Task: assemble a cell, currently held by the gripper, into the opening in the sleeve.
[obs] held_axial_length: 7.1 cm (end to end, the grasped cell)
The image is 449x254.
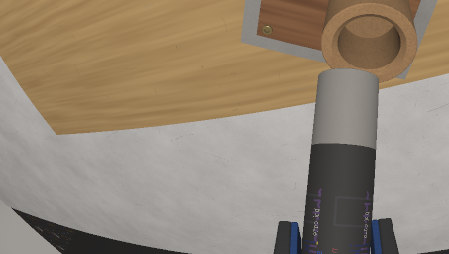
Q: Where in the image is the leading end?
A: (348, 78)
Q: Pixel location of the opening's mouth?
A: (369, 47)
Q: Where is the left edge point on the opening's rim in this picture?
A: (337, 46)
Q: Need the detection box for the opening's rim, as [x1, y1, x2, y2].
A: [337, 19, 401, 72]
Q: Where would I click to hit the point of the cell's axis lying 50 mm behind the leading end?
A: (337, 225)
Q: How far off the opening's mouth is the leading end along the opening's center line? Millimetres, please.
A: 6.5 mm
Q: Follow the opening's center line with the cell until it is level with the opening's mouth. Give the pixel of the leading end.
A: (349, 67)
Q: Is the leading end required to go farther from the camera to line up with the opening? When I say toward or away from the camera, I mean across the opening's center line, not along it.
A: no
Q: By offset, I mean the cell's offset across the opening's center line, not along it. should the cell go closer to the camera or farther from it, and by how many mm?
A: closer to the camera, 9.1 mm
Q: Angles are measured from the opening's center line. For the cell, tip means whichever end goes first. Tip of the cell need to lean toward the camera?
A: No
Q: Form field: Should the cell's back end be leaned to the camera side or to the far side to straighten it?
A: The back end should be leaned 32.0° to the camera side.
